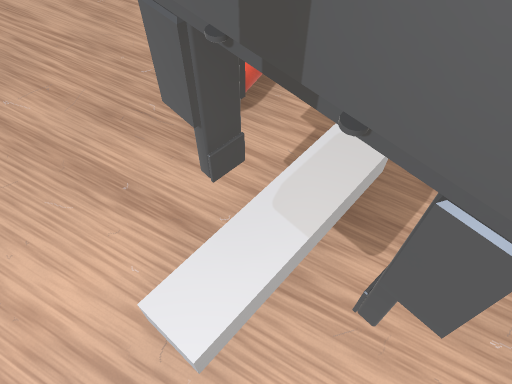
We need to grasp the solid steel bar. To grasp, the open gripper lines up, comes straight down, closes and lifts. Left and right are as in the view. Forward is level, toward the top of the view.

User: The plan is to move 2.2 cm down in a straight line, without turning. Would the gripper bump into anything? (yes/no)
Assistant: no
